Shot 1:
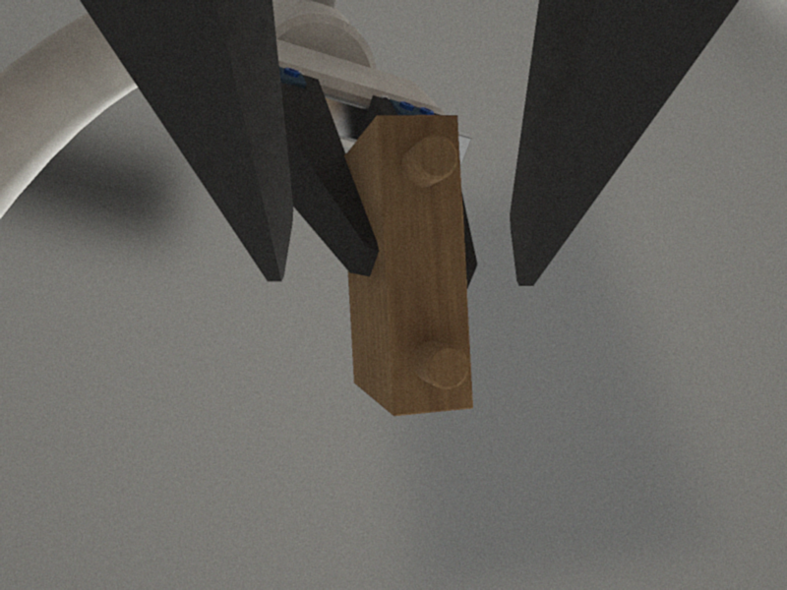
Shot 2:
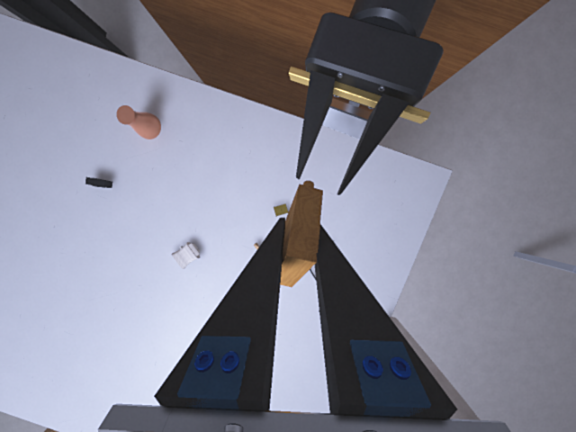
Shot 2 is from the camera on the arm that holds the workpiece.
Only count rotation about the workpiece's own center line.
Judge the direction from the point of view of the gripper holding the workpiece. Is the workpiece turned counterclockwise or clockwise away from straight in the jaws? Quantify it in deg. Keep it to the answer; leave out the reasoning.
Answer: Clockwise, 14°
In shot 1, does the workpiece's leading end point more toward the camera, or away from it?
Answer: Toward
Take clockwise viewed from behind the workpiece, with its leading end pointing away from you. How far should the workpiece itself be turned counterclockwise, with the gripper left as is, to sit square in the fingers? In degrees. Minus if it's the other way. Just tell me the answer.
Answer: 14
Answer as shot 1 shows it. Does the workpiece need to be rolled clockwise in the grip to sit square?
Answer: Yes
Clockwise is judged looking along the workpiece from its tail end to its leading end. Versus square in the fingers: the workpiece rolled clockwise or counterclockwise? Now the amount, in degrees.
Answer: Clockwise, 14°
